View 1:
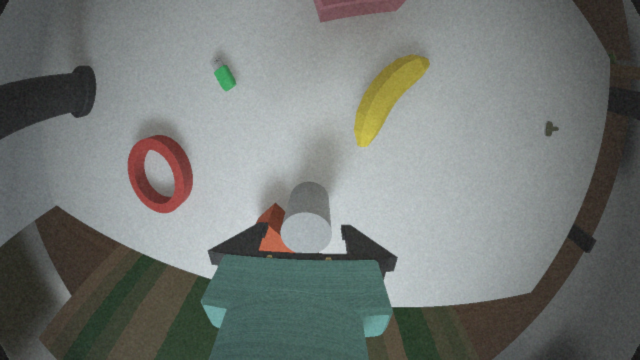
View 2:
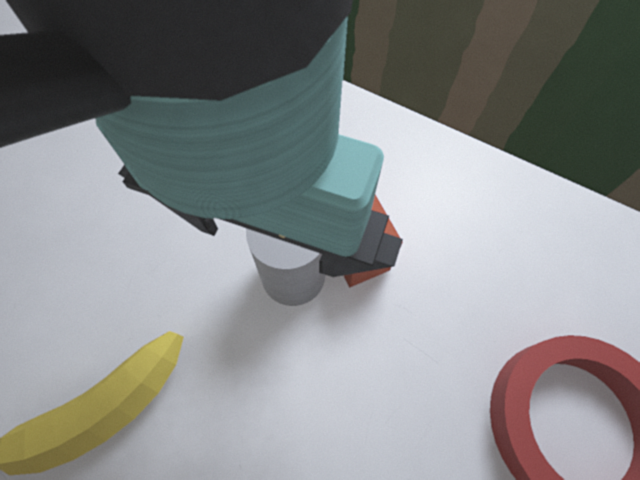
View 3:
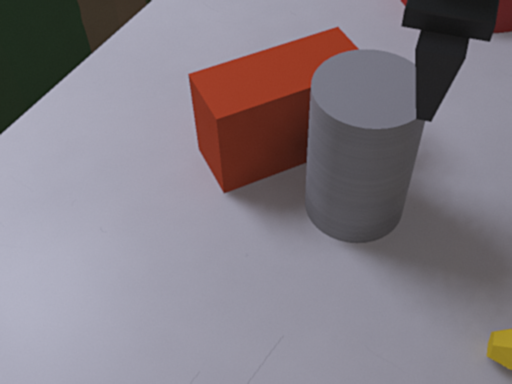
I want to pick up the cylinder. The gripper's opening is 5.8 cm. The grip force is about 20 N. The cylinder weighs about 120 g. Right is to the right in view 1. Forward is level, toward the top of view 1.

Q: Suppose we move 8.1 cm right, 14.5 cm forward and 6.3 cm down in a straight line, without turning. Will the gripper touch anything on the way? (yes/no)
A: no
